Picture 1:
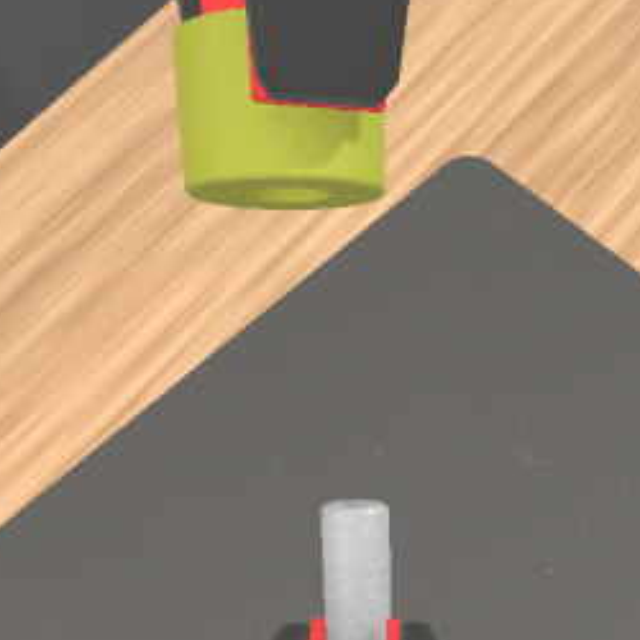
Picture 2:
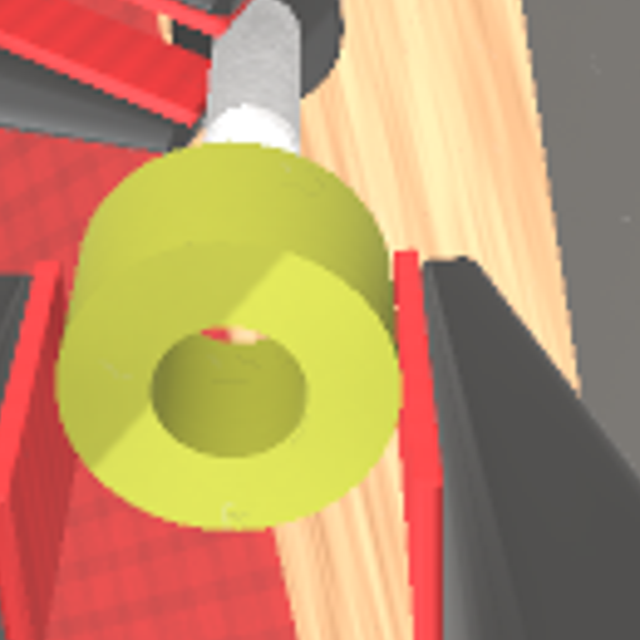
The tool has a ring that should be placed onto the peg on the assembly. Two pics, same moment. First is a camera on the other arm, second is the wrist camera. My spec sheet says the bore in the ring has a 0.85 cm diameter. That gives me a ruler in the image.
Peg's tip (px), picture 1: (354, 504)
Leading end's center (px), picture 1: (286, 195)
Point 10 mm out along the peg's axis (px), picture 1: (351, 405)
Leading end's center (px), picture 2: (235, 282)
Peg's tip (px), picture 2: (250, 154)
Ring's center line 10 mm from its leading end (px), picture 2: (230, 374)
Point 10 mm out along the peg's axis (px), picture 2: (247, 218)
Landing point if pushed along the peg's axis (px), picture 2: (247, 82)
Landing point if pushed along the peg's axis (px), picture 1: (302, 507)

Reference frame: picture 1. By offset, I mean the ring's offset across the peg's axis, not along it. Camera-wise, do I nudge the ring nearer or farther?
farther
